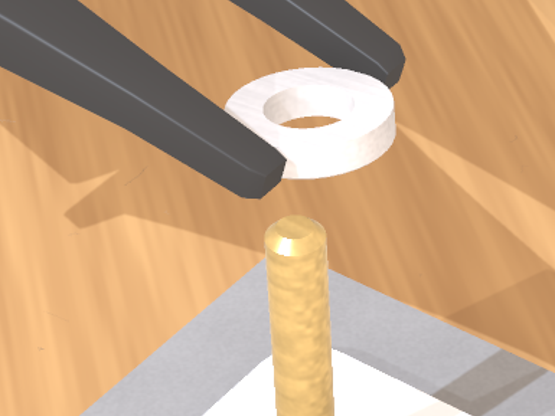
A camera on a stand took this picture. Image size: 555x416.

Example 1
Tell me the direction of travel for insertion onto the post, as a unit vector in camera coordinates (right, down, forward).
[0.04, 0.85, 0.53]
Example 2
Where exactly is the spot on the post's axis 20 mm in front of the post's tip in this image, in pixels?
(287, 93)
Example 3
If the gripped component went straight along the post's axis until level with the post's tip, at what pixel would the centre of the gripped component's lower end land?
(316, 238)
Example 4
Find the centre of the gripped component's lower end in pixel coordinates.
(311, 137)
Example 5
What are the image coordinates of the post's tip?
(294, 227)
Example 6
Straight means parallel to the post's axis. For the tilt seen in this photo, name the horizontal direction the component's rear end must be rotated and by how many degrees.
Right, 1.5°
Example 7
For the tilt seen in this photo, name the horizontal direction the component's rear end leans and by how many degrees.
Left, 1.5°
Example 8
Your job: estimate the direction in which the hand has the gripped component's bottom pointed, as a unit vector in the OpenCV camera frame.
[0.07, 0.91, 0.41]
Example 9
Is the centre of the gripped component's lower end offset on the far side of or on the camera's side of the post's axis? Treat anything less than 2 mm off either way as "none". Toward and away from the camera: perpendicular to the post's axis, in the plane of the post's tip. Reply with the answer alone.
camera's side
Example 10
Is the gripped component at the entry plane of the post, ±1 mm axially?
no
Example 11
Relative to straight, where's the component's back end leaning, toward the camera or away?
It's leaning away from the camera.
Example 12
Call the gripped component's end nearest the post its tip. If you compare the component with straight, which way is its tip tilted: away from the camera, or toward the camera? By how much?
Toward the camera, 7.6 degrees
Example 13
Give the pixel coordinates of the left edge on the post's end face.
(275, 228)
